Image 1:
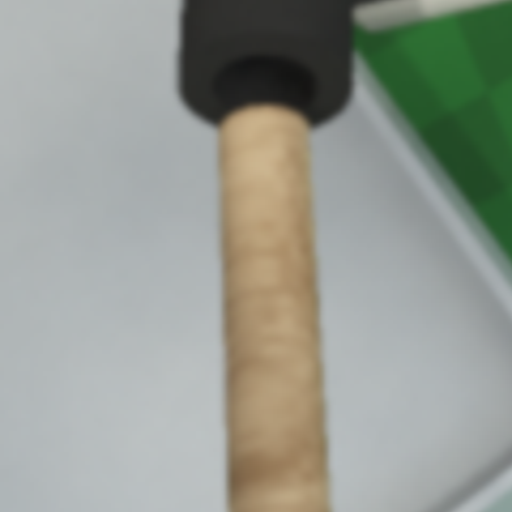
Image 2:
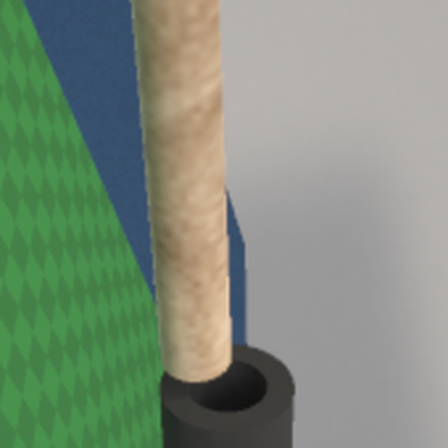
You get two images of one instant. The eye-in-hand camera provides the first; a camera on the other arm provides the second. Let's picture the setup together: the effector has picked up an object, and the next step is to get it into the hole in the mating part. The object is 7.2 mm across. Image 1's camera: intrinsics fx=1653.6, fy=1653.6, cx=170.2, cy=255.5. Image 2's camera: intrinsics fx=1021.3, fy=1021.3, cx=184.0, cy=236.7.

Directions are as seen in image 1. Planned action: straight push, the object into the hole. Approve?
Not yet. Tilt the object's tail end 3° to the left, pivoting on its leading end. Shift the object 4 mm nearer to the camera. Then slide it straight in.
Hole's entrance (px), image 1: [265, 86]
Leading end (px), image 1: [263, 128]
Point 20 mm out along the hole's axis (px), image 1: [260, 315]
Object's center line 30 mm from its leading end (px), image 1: [278, 482]
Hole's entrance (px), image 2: [227, 385]
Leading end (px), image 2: [196, 361]
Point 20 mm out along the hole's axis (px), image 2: [227, 217]
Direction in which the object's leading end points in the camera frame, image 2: [0.05, 0.82, 0.57]
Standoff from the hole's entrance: 1 mm
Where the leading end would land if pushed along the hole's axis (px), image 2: [196, 370]
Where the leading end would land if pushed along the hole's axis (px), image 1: [263, 116]

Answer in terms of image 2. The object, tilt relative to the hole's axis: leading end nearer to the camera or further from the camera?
Further
